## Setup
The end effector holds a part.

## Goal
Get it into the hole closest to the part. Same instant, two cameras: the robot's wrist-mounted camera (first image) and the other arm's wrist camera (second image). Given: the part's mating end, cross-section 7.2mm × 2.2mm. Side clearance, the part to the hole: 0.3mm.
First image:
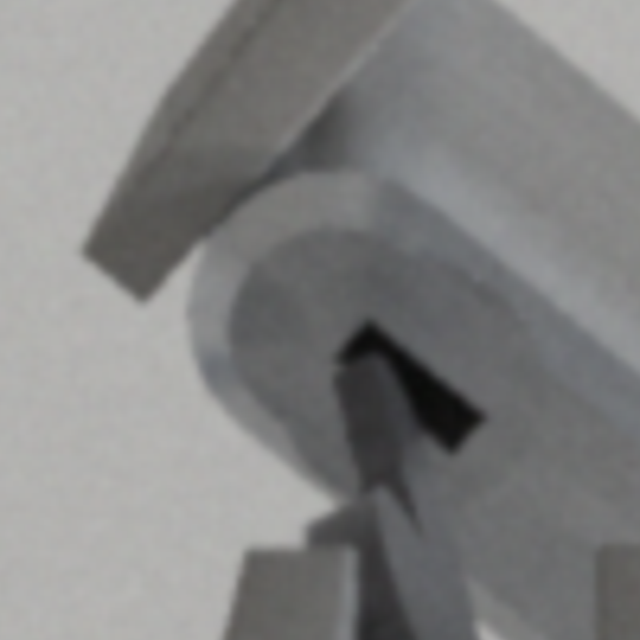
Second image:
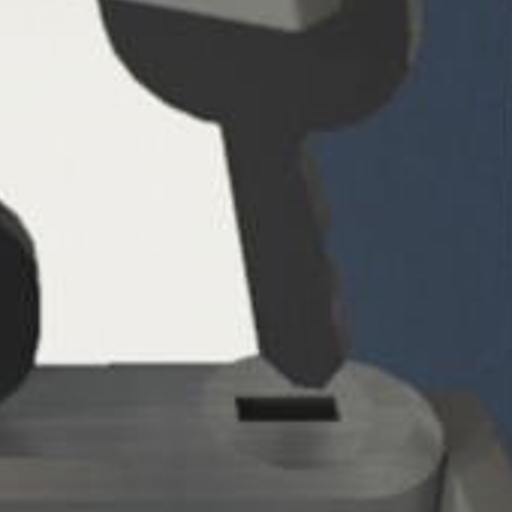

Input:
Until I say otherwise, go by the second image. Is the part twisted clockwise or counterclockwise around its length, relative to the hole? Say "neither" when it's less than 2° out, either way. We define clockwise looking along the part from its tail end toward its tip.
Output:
Clockwise
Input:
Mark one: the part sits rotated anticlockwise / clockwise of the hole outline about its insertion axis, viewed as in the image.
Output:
clockwise
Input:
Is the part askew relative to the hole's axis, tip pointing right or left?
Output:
Right
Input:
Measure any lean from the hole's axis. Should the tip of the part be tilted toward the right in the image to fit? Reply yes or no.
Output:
no
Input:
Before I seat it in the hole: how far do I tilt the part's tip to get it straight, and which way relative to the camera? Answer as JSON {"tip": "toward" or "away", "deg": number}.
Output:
{"tip": "toward", "deg": 4}
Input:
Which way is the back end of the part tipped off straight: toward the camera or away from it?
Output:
The back end is tipped toward the camera.
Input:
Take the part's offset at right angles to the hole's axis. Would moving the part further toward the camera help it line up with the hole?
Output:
Yes
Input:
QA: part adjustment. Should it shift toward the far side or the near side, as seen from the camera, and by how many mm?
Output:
Near side, 0.8 mm
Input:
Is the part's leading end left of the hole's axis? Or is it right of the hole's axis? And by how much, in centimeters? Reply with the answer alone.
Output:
0.16 cm right
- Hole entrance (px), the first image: [410, 387]
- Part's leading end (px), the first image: [373, 388]
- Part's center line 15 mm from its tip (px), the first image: [408, 528]
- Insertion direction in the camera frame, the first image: [0.06, -0.18, 0.98]
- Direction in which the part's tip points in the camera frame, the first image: [-0.11, -0.28, 0.96]
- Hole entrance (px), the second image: [287, 409]
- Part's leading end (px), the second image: [312, 378]
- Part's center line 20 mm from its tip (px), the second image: [280, 173]
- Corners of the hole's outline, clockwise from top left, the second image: [233, 397], [334, 396], [341, 421], [238, 422]
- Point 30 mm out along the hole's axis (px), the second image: [318, 81]
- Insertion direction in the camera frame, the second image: [0.04, 0.86, 0.51]
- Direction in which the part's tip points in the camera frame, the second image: [0.23, 0.83, 0.51]
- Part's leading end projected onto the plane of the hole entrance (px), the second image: [309, 405]
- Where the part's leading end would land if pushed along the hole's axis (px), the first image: [377, 370]
